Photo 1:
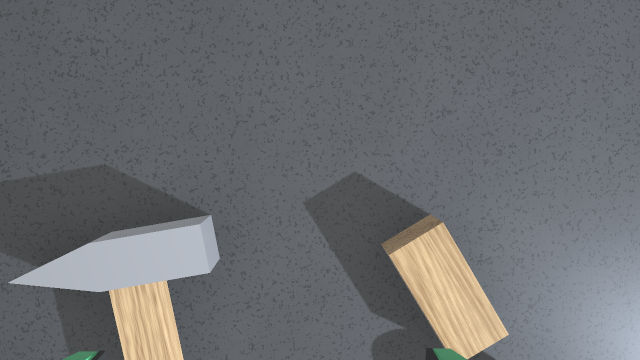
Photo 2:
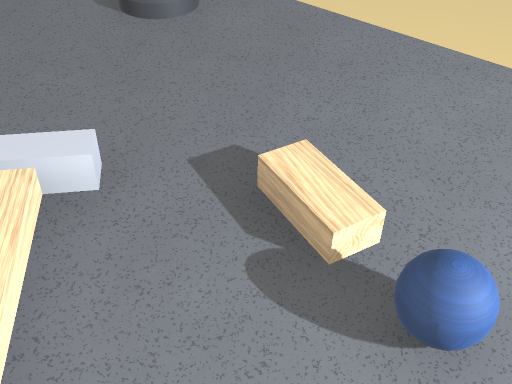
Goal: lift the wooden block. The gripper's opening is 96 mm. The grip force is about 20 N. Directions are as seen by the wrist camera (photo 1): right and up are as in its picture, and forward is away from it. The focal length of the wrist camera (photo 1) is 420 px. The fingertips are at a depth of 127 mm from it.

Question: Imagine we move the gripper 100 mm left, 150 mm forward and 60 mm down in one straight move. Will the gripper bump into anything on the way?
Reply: No

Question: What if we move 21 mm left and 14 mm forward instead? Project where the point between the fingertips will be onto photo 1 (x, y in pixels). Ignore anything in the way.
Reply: [211, 340]
